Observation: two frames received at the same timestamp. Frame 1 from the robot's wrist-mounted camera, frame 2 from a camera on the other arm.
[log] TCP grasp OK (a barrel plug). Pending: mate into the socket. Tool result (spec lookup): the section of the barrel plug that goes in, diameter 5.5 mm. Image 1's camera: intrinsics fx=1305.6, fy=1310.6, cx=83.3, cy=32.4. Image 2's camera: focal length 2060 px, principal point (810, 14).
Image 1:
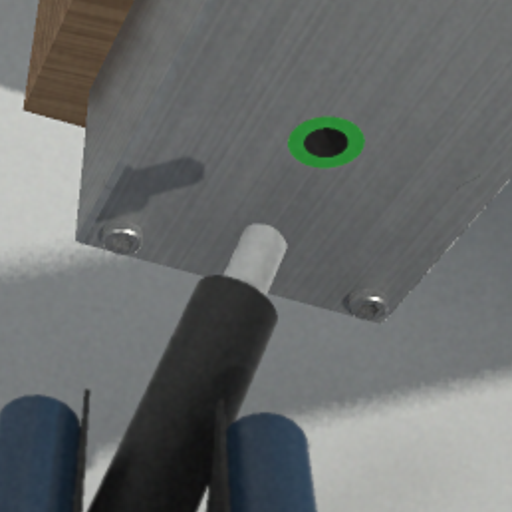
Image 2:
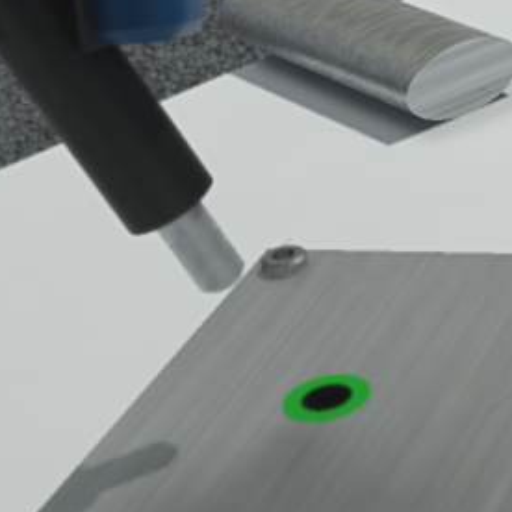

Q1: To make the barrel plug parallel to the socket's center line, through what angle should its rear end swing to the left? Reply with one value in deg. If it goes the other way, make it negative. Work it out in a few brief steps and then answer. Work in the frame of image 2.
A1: Tip at (226, 281)
30 mm back along its center line: (68, 62)
If it were straight, that would be at (172, 27)
The difference has a component of 109.7 px to the left
At about 10.22 px/mm, that's 109.7 / 10.22 = 10.7 mm
Its rear end leans asin(10.7 / 30) = 21° that way, so its tip points to the right
Answer: -21
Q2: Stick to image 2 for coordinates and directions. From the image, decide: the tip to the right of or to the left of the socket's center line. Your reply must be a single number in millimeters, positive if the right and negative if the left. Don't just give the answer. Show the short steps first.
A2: Tip at (226, 281), socket at (326, 397)
Gap along the axis ≈ 16.0 mm
Pushed straight in, it lands at (253, 406)
Its miss has a component of 73.9 px to the left
Scale that way ≈ 9.31 px/mm
Offset = 73.9 / 9.31 = 7.9 mm
Answer: -7.9
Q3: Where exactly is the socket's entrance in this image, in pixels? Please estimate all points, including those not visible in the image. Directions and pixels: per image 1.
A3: (326, 142)
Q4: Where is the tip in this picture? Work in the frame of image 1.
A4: (267, 234)
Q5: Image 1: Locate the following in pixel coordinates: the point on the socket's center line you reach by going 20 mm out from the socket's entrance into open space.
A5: (336, 267)
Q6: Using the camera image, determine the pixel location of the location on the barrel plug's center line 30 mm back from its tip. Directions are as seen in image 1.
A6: (173, 442)
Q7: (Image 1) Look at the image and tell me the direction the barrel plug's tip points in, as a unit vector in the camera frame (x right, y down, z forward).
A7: [0.43, -0.64, 0.64]
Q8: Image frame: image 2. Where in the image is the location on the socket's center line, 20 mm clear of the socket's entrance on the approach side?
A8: (295, 240)
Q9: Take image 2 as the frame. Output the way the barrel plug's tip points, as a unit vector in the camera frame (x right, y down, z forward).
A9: [0.43, 0.81, 0.41]
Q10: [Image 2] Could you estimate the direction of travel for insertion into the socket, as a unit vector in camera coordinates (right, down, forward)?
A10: [0.08, 0.92, 0.37]
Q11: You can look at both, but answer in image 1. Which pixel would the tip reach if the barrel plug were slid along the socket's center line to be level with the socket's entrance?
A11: (263, 137)
